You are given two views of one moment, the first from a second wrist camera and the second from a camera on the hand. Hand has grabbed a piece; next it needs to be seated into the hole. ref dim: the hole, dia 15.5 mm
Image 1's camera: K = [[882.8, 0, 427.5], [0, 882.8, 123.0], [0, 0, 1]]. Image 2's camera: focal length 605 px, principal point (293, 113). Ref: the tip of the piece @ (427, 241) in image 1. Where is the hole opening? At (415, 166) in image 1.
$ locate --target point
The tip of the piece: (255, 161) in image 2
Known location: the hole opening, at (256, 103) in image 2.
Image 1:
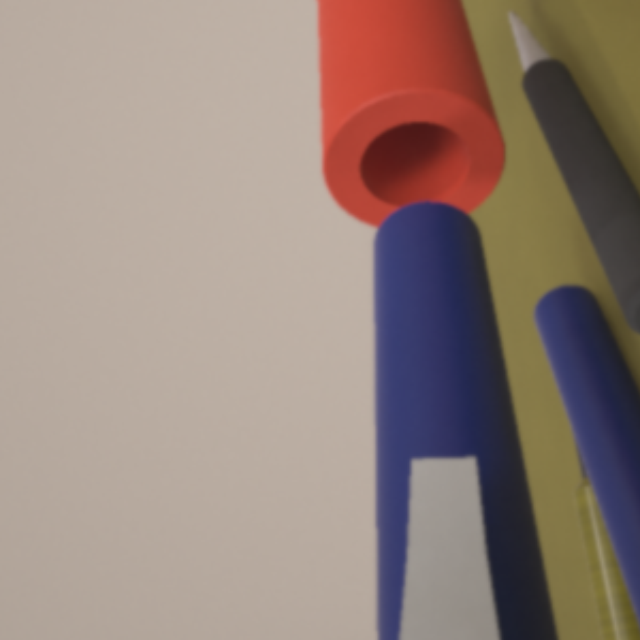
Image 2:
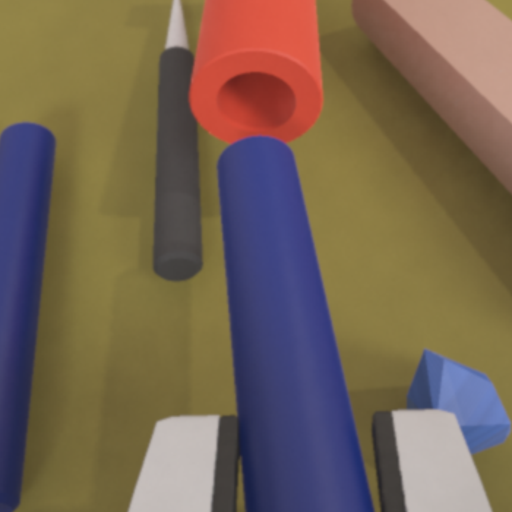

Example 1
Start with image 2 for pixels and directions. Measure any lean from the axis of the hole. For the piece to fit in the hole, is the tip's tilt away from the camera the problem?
Yes
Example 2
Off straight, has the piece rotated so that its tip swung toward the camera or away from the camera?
Away from the camera
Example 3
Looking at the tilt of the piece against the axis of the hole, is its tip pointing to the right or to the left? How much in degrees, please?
8 degrees left
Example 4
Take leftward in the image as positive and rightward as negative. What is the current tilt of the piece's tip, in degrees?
8°
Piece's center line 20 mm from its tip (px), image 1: (438, 354)
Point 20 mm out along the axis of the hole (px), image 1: (432, 270)
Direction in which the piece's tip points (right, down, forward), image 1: [-0.06, -0.48, 0.87]
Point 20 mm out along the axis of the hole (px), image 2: (252, 181)
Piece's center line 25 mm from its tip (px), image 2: (274, 281)
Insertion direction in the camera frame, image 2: [-0.02, -0.68, 0.74]
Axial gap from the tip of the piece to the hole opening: 15.3 mm
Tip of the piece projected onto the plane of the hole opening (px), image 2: (257, 102)
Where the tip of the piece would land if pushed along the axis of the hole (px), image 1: (414, 164)
